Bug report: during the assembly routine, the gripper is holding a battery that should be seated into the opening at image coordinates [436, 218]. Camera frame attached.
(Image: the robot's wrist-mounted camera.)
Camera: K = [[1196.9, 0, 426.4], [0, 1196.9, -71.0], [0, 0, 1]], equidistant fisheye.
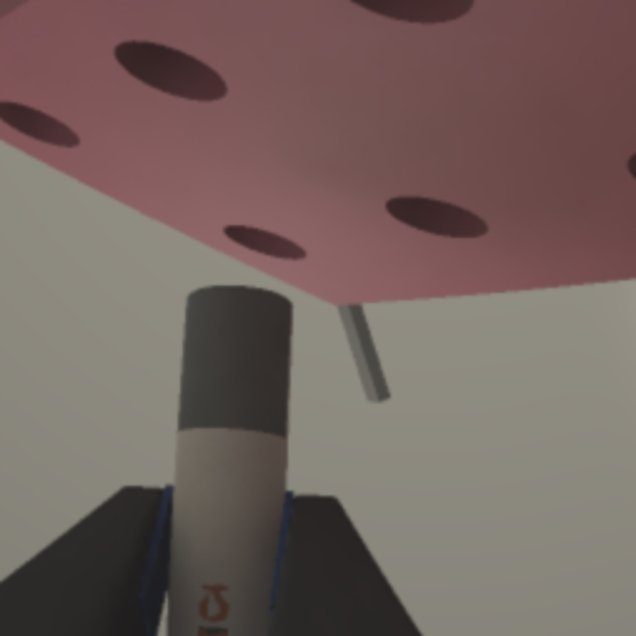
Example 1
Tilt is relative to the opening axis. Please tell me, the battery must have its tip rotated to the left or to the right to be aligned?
To the right.

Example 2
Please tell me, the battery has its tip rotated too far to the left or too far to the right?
Too far to the left.

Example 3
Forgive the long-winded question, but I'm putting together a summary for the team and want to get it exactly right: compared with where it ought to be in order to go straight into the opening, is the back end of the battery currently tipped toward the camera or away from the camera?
Toward

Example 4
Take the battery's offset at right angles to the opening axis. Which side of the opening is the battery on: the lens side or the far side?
the lens side

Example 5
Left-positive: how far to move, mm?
-17 mm
